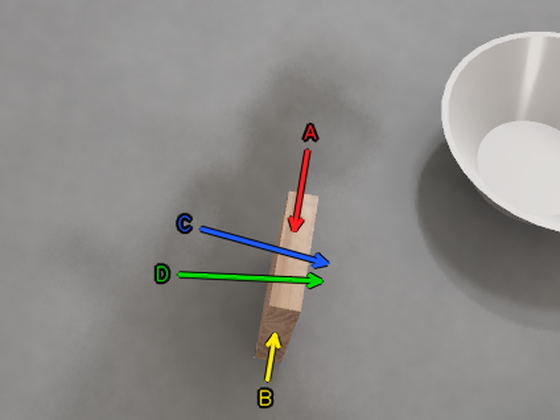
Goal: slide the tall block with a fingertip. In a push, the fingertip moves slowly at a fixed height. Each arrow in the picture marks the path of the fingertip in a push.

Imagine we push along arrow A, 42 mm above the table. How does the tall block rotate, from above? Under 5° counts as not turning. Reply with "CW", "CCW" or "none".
none

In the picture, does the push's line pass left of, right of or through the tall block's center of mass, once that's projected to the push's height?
Through it

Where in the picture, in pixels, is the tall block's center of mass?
(284, 281)

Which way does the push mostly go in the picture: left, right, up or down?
down

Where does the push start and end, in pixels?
From (307, 151) to (294, 229)
